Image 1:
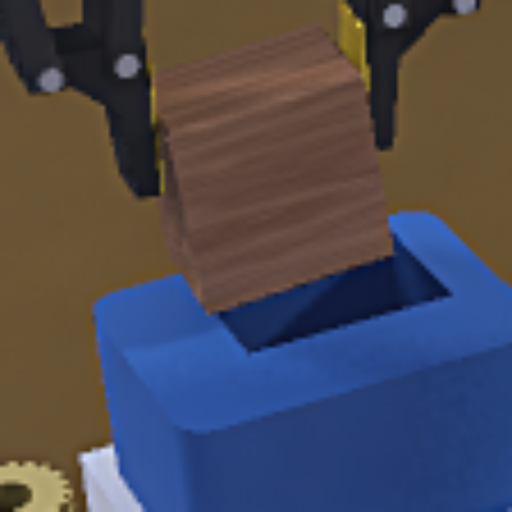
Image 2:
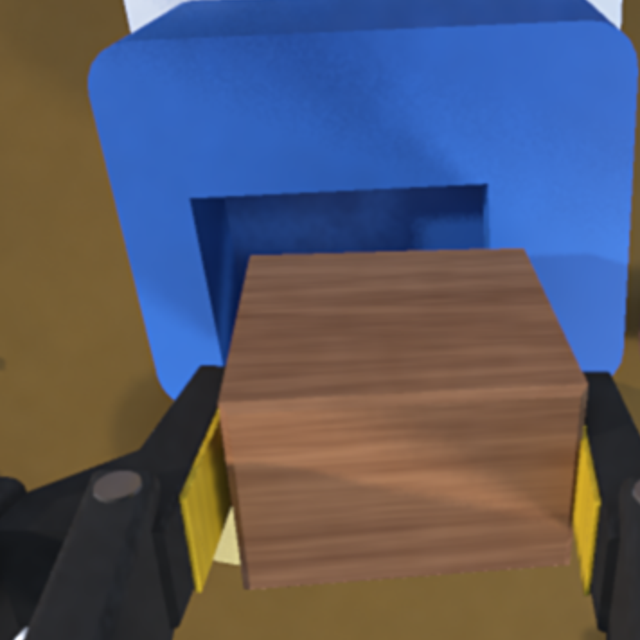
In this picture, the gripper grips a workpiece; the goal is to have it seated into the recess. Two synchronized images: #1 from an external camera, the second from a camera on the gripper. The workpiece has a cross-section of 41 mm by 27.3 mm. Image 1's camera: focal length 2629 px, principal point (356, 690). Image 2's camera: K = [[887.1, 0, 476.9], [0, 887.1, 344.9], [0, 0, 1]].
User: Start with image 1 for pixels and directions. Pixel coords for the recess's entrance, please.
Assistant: (321, 290)
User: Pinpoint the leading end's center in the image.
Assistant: (281, 258)
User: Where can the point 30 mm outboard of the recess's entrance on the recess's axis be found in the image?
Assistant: (309, 160)
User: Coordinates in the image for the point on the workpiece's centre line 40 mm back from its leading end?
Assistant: (246, 86)
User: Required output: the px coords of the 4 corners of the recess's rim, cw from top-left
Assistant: (192, 285), (390, 230), (453, 295), (248, 354)
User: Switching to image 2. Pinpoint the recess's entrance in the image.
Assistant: (350, 285)
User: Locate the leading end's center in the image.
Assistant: (391, 328)
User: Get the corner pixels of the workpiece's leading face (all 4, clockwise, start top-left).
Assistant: (258, 259), (516, 251), (509, 390), (272, 402)
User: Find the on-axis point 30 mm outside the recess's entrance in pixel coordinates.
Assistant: (333, 381)
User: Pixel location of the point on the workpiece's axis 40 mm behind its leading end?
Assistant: (408, 484)
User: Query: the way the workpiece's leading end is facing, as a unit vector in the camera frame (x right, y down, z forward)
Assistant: [-0.14, -0.48, 0.87]
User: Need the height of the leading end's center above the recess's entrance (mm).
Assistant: 7.2 mm
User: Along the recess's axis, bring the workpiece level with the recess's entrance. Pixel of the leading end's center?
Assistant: (393, 308)
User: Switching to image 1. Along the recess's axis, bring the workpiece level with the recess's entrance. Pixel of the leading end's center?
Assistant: (284, 289)
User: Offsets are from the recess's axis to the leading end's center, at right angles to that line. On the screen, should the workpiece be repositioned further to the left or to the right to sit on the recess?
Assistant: It should be repositioned further to the right.
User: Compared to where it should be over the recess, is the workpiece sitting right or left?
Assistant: left
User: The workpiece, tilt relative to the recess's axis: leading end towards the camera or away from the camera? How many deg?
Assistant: away, 1°
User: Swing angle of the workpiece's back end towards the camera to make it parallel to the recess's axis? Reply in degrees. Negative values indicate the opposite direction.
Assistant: -1
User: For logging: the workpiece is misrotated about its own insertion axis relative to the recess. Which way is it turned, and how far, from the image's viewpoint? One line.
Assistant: clockwise 3 degrees
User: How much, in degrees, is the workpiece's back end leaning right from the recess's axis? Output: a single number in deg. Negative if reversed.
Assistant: -5
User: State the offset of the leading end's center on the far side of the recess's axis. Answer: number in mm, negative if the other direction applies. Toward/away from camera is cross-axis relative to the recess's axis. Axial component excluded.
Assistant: 2.1
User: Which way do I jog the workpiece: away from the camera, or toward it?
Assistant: toward
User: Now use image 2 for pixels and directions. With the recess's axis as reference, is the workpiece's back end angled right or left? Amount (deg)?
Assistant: right, 5°
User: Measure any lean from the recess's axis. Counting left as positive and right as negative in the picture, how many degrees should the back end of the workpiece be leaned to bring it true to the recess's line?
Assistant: 5°
